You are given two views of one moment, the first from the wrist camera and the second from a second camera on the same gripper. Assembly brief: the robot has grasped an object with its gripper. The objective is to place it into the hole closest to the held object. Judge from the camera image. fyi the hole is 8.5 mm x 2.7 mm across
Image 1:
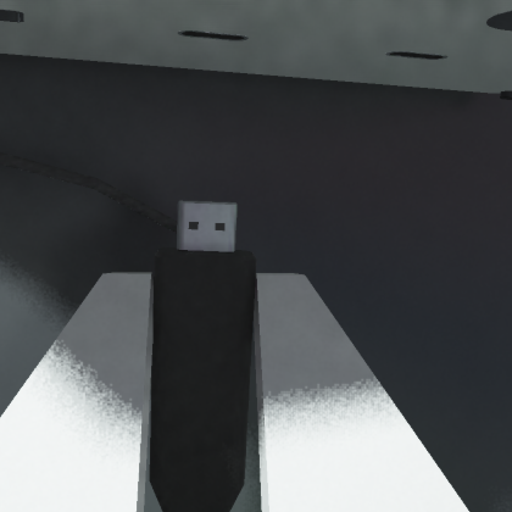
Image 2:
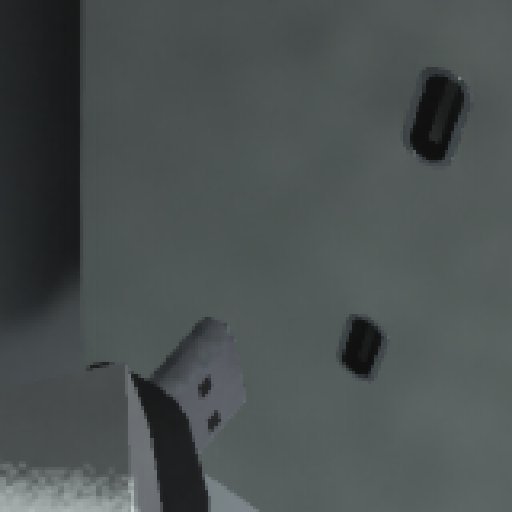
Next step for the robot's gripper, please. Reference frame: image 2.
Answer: Roll the object 15° clockwise, as seen from its back end. Then slide it straight in.

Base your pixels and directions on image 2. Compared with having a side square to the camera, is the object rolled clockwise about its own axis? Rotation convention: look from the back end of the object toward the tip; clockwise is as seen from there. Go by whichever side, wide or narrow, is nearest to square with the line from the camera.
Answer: No
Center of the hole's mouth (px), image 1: (213, 35)
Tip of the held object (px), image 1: (207, 201)
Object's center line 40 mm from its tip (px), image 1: (197, 468)
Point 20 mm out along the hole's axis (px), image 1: (208, 188)
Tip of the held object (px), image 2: (226, 358)
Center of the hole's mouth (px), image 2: (436, 118)
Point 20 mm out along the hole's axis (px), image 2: (243, 337)
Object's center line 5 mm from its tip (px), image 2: (175, 415)
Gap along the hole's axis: 21.8 mm
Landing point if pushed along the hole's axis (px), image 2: (437, 119)
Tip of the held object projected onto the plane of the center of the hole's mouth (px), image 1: (213, 35)

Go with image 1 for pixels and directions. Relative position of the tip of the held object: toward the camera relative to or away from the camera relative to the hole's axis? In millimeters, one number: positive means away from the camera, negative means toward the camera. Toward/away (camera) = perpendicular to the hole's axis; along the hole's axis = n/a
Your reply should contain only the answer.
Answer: -0.1
